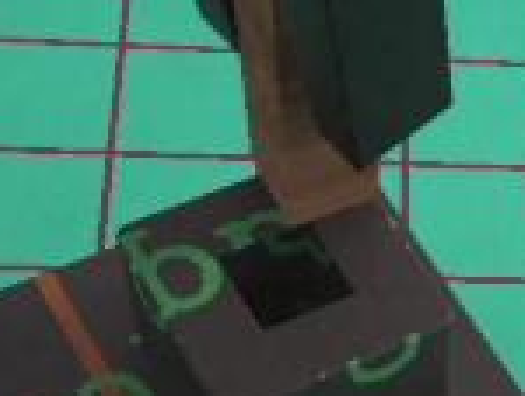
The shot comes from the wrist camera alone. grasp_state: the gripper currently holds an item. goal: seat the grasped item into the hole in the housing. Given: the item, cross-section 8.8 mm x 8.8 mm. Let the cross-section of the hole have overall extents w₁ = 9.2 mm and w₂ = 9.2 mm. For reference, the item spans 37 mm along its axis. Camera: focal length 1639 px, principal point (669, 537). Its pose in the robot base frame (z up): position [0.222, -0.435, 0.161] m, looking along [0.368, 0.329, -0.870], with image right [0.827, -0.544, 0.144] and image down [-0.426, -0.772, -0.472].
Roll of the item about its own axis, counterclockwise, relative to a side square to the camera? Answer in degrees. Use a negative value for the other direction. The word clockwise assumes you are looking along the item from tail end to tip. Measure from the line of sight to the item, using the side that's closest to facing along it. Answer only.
+22
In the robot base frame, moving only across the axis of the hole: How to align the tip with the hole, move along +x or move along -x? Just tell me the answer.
-x
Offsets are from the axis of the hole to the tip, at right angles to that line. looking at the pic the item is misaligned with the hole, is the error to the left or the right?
to the right
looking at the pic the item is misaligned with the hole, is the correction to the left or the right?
to the left
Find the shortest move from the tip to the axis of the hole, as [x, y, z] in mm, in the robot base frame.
[-7.2, -7.8, 0.0]
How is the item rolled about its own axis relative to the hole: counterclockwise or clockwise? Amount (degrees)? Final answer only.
Clockwise, 3°
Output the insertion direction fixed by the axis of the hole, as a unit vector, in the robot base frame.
[0.00, 0.00, -1.00]
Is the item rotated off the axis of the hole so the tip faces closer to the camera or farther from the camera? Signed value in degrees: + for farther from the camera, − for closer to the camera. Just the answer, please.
0
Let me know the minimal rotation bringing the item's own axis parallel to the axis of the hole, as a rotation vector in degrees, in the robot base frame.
[0, 0, 0]
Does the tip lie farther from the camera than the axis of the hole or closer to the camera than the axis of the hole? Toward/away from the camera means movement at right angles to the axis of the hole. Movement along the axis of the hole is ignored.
Farther
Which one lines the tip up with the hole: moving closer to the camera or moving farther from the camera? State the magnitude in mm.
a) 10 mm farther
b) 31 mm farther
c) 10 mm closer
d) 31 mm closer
c
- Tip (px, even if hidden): (316, 181)
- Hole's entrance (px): (285, 272)
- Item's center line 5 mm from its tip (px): (313, 145)
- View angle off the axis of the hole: 37°
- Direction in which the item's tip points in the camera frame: [-0.14, 0.47, 0.87]
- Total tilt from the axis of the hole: 0°
